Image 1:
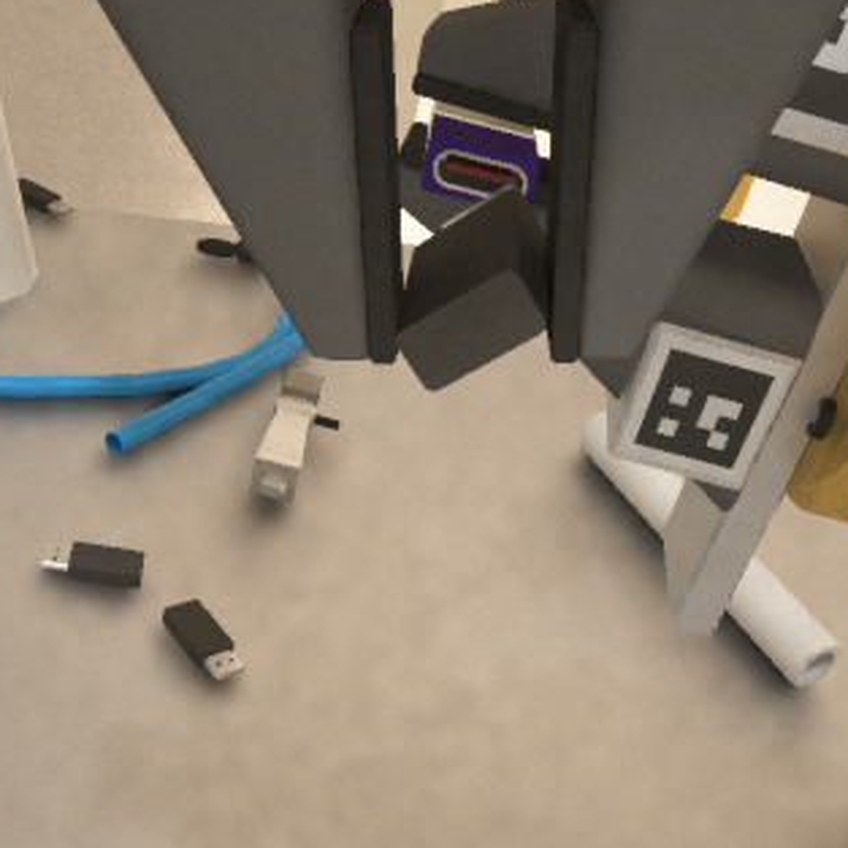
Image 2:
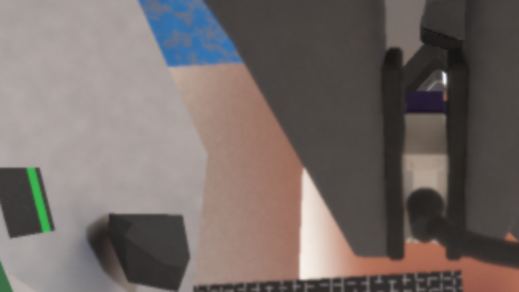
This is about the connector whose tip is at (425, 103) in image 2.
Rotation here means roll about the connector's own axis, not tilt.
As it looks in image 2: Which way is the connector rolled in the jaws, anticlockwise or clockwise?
Clockwise
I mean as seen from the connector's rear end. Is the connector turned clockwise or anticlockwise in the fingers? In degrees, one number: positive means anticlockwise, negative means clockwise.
31.2
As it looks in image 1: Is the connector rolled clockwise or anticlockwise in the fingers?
Anticlockwise
